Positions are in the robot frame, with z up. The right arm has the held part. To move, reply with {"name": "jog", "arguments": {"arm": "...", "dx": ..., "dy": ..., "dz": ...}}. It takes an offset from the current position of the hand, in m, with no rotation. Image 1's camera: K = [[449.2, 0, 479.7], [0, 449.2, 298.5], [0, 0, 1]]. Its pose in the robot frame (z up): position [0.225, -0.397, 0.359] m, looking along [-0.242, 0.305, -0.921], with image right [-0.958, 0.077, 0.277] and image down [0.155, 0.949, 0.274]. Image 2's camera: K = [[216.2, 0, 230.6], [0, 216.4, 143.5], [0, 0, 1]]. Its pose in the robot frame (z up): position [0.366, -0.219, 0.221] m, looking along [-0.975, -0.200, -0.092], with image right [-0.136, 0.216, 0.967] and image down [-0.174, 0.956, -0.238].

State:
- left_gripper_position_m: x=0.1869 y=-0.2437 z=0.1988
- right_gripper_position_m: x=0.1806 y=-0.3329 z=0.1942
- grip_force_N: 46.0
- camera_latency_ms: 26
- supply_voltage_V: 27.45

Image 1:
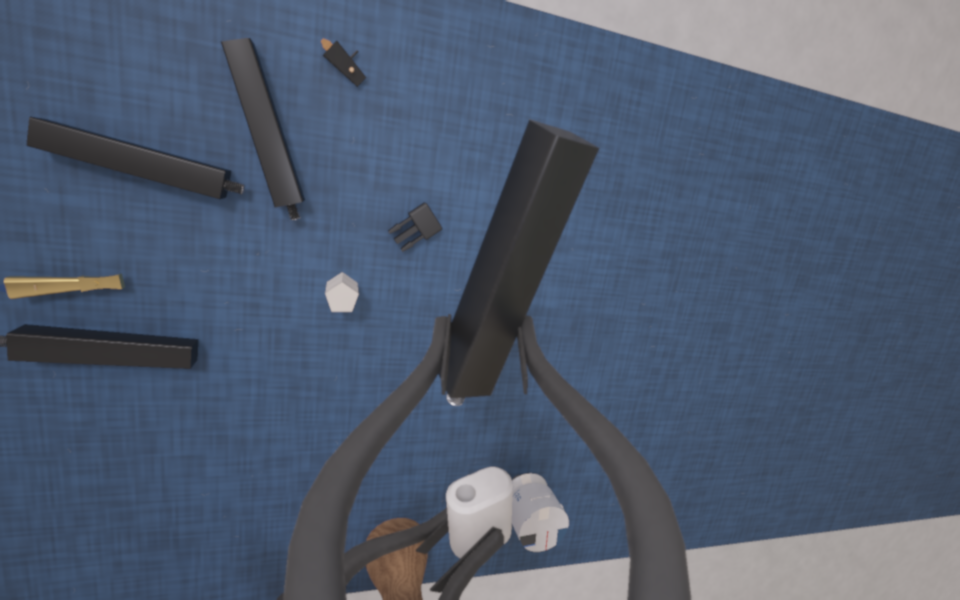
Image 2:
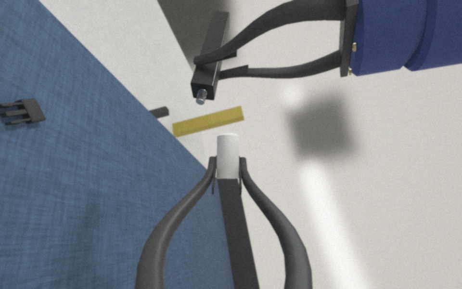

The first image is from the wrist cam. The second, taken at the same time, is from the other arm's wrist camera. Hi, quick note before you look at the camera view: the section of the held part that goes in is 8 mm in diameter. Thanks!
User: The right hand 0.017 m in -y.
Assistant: {"name": "jog", "arguments": {"arm": "right", "dx": 0.0000, "dy": -0.0170, "dz": 0.0000}}
